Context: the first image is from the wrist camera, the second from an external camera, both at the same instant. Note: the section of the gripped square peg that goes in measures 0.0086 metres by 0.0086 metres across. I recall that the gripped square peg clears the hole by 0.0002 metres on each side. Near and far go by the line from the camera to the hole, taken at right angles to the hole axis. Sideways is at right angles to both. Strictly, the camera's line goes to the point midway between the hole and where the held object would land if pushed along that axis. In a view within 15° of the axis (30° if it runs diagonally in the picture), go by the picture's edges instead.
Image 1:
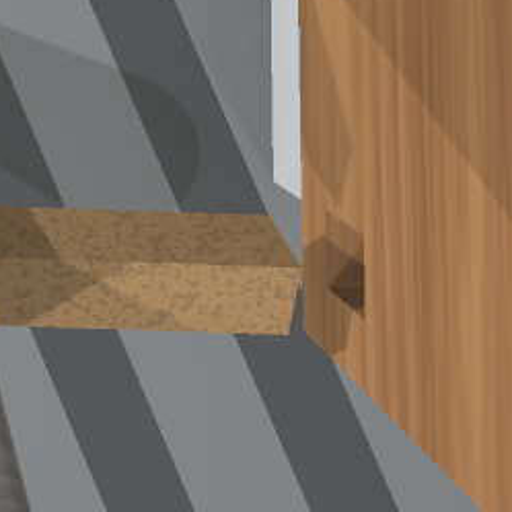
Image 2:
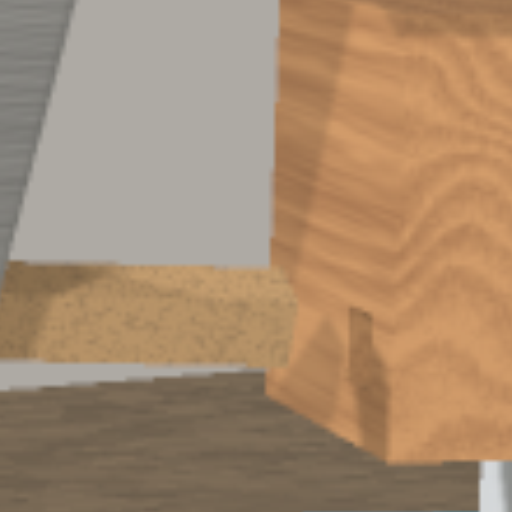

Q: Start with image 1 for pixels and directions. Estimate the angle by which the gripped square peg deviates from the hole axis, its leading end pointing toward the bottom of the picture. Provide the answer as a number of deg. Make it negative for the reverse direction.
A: 1
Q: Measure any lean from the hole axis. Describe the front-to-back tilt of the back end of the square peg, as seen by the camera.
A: Leaning toward the camera
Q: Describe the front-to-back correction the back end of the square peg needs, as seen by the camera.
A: Leaning away from the camera
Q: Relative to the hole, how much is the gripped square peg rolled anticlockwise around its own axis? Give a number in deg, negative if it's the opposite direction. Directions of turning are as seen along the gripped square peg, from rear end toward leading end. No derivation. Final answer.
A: -20
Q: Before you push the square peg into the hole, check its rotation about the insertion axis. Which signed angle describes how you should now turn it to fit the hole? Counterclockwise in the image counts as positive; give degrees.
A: +20°
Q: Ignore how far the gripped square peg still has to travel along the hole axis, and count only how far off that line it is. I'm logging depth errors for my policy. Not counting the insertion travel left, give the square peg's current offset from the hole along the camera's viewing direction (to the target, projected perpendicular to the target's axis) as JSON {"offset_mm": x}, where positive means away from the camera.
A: {"offset_mm": -3.5}
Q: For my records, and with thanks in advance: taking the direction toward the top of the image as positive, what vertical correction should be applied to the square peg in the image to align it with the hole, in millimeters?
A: +1.2 mm
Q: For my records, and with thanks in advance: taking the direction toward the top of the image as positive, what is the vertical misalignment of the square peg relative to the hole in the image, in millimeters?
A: -1.2 mm
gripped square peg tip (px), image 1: (278, 273)
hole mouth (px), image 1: (344, 262)
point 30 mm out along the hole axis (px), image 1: (81, 258)
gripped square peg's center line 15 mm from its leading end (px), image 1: (142, 268)
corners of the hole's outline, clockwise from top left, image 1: (326, 210), (363, 235), (365, 320), (327, 287)
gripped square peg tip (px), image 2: (285, 317)
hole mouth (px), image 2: (359, 348)
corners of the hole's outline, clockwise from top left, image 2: (350, 305), (372, 315), (369, 392), (347, 381)
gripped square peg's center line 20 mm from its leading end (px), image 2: (116, 313)
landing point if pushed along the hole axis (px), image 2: (361, 317)
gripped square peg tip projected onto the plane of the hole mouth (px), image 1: (361, 274)
